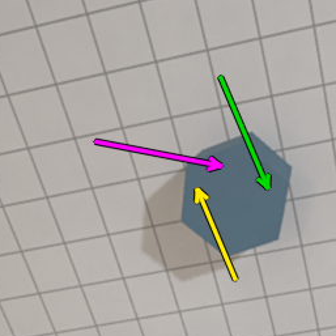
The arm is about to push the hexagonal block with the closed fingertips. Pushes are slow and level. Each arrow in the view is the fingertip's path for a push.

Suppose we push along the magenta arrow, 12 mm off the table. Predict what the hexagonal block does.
It slides, and turns clockwise by about 5° (seen from above).
